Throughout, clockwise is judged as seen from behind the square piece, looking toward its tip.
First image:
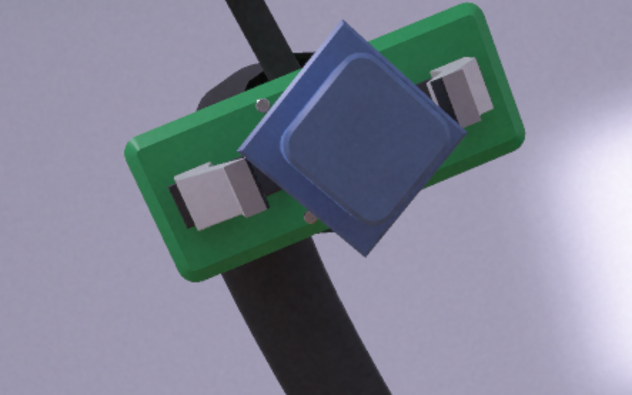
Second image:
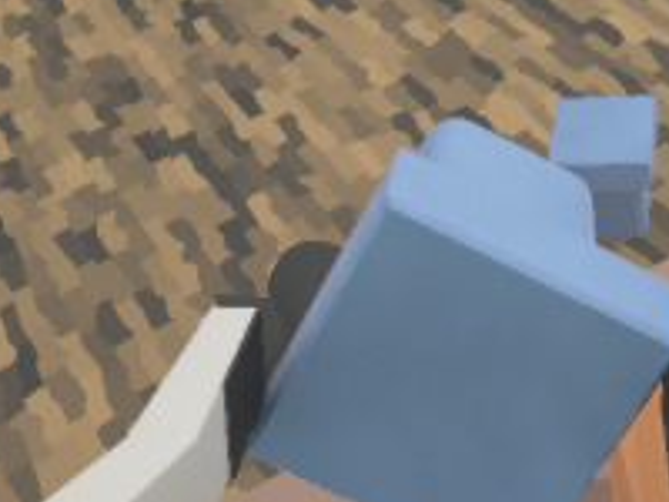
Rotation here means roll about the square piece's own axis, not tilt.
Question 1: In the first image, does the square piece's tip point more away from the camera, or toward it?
Toward
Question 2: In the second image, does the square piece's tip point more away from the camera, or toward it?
Away
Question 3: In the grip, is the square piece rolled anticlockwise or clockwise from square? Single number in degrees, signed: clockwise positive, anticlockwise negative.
28
